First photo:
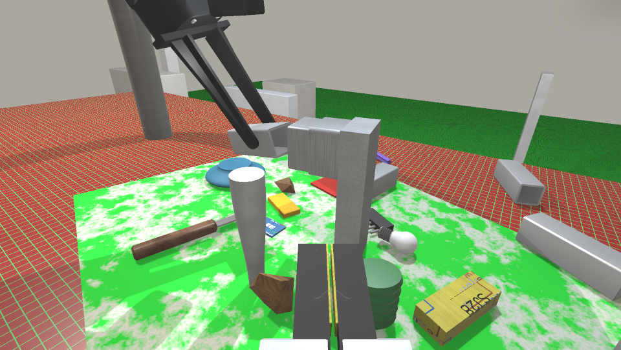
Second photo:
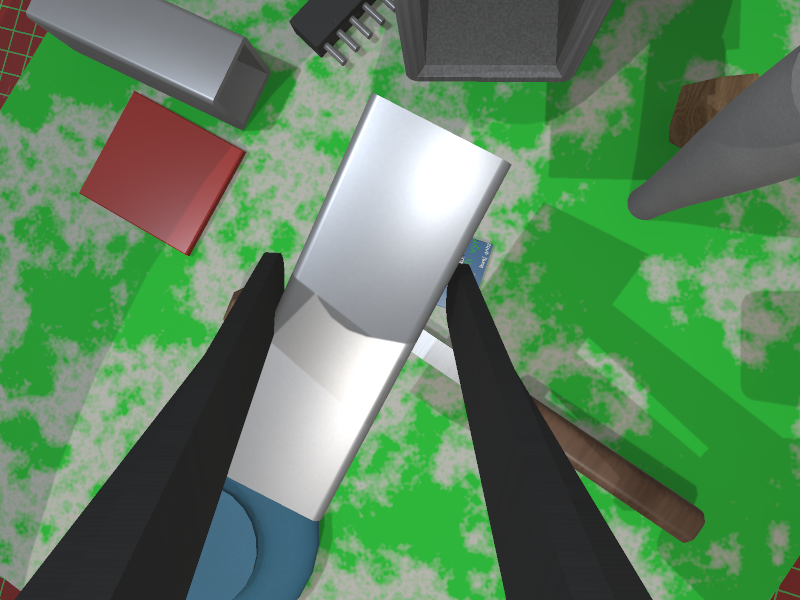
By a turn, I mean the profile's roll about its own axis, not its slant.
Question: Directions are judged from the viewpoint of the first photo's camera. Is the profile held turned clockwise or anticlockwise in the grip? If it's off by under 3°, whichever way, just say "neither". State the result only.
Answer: clockwise

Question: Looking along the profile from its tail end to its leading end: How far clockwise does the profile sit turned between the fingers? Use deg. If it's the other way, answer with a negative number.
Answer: -11
